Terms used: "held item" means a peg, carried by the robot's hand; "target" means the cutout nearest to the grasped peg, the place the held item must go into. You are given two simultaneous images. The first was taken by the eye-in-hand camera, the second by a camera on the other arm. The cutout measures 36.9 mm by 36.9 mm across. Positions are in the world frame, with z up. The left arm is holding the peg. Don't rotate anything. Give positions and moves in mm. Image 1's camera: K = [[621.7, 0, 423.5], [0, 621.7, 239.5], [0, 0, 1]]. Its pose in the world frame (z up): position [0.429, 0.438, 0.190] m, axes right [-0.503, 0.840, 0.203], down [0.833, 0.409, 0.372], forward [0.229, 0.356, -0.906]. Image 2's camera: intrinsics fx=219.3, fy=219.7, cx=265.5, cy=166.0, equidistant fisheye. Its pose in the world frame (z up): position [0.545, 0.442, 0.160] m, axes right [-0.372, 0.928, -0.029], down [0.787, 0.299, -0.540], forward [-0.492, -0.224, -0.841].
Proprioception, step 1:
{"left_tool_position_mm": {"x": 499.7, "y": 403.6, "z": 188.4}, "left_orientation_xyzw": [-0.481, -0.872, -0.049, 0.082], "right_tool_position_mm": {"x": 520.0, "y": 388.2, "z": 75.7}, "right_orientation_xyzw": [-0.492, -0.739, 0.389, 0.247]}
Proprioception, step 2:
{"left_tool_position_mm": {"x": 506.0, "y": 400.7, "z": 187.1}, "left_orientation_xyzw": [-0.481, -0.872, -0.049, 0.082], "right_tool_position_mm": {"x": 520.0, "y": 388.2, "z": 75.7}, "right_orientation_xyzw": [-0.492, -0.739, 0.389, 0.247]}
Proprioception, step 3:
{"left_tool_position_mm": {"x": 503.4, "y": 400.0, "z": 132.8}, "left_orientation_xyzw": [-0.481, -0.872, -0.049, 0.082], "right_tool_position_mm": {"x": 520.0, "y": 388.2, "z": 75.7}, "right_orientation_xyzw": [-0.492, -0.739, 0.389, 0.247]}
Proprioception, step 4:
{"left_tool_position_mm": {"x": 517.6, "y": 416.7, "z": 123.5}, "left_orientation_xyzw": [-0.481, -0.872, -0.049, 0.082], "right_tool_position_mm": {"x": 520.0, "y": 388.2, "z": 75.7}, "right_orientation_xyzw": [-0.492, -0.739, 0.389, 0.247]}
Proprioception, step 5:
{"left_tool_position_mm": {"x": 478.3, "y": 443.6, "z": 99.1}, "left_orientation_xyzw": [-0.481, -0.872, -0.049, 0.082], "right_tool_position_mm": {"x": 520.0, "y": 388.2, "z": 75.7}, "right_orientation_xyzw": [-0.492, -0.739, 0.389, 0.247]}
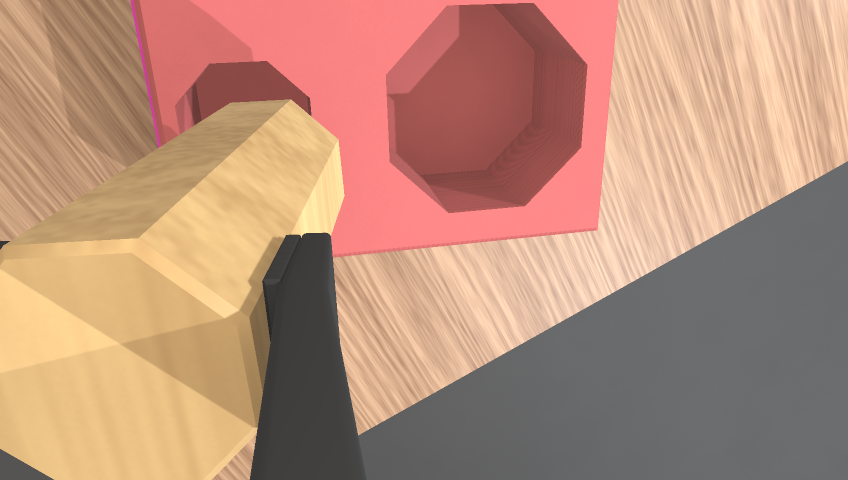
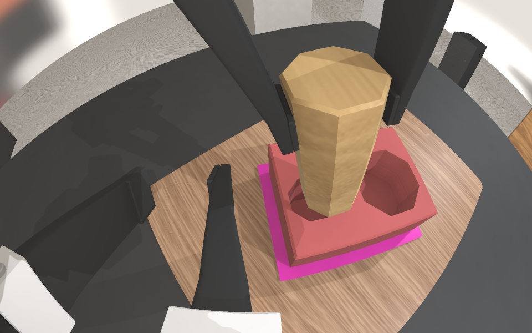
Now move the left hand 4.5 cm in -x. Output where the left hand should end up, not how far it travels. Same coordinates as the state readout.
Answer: {"x": 433.3, "y": 443.6, "z": 99.1}
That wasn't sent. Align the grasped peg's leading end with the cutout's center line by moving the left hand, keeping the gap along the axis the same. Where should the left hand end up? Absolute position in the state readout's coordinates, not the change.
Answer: {"x": 476.2, "y": 434.4, "z": 99.1}
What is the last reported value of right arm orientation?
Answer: [-0.492, -0.739, 0.389, 0.247]
